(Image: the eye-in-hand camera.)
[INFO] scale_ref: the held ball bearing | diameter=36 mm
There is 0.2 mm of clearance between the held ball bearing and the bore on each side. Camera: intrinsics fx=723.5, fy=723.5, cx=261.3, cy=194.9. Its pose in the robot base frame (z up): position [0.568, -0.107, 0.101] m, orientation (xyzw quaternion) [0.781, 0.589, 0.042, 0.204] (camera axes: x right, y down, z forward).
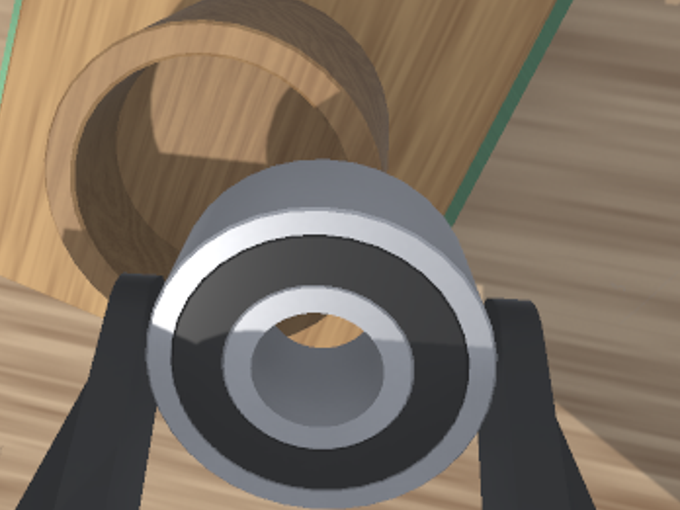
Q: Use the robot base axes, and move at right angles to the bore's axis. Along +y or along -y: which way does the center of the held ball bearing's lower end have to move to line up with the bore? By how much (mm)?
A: -y, 11.4 mm
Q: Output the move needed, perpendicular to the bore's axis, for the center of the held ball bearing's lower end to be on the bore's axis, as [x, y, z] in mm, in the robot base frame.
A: [-14.4, -11.4, 0.0]
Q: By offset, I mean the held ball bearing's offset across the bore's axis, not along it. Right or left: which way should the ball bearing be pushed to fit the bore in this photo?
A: It should be pushed to the left.
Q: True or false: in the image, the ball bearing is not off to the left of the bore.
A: True
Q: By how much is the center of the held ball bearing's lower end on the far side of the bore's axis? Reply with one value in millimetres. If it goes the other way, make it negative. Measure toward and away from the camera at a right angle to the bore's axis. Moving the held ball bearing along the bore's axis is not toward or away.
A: 4.5
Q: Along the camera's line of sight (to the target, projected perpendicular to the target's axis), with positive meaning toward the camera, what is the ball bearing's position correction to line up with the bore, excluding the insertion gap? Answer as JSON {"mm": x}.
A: {"mm": 4.5}
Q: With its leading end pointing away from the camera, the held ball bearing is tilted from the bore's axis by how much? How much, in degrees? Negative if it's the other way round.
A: 3
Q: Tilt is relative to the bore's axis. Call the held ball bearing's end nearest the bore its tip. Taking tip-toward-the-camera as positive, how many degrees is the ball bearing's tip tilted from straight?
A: -3 degrees
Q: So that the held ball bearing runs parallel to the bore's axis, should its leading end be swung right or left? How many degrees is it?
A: Right, 3°
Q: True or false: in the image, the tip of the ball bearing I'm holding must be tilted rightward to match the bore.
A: True
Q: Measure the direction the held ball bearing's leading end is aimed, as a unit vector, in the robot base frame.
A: [0.01, -0.08, -1.00]
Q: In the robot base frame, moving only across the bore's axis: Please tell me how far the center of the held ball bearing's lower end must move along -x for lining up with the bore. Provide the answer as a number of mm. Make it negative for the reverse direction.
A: 14.4
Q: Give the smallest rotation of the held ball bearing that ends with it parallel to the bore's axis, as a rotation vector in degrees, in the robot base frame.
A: [5, 1, 0]
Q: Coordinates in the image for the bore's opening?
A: (207, 198)
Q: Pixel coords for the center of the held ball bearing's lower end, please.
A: (320, 299)
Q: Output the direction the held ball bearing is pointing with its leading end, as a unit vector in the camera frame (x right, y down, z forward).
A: [0.10, -0.34, 0.94]
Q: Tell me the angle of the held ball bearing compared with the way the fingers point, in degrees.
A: 38°
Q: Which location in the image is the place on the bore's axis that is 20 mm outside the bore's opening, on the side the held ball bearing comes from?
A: (160, 271)
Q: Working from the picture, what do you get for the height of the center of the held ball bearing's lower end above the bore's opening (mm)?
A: 5.3 mm
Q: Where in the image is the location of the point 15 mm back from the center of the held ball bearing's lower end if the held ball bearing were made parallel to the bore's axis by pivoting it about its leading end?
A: (306, 371)
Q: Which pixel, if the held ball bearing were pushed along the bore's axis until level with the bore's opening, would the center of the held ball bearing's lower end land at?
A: (325, 279)
